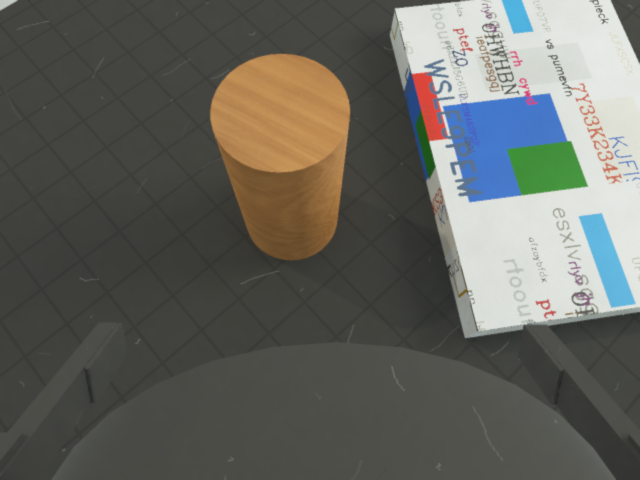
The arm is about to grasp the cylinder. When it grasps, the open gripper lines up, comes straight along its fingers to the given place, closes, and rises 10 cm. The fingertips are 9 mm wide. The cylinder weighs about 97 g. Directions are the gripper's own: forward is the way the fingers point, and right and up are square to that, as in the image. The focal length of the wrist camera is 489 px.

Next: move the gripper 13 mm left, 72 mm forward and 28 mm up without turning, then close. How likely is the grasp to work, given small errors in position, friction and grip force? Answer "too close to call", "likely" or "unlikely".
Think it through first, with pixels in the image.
Open fingertips: (152, 170) and (421, 172)
Their height above the table: 71 mm
Way in: clear.
The fingers overlap it by 24 mm from their tips.
Width at the pads: 42 mm
Once gripped, the pads press on it about 25° from head-on.
Weight: about 97 g
Center of mass: (287, 174)
The pads can hold that.
Answer: likely

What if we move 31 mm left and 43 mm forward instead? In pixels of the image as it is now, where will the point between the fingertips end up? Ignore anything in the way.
(230, 270)

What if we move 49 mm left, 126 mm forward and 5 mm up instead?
(220, 193)
